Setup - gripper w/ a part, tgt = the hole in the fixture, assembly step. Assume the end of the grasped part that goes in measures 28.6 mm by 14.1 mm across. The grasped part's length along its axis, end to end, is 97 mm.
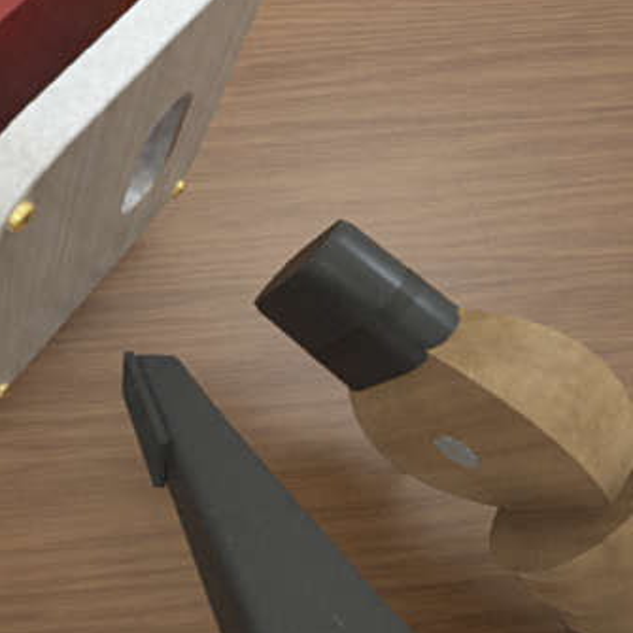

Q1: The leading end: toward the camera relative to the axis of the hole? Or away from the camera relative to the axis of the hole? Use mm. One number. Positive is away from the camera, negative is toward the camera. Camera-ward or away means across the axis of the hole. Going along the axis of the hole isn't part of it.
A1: +9.7
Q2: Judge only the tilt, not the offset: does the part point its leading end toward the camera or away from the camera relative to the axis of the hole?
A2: toward
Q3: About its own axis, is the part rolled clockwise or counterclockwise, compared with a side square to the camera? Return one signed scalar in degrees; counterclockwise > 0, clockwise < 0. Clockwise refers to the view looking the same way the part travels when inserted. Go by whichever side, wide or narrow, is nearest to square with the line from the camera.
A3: -29
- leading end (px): [294, 263]
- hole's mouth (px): [156, 155]
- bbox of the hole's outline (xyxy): [124, 93, 191, 210]
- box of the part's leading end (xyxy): [253, 219, 340, 303]
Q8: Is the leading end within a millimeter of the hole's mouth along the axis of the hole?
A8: no
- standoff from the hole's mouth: 27.8 mm
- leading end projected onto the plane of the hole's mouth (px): [157, 171]
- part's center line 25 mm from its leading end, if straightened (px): [436, 358]
